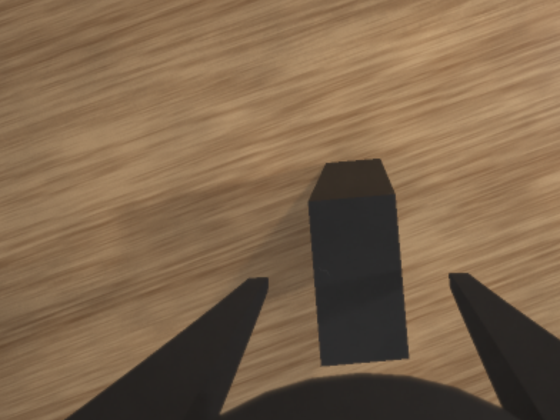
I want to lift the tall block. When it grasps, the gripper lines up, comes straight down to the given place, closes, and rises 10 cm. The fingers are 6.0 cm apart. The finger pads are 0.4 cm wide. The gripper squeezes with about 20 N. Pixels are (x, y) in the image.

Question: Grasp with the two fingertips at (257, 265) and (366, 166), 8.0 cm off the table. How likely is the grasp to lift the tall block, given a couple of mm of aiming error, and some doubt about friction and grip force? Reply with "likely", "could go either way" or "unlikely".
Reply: unlikely
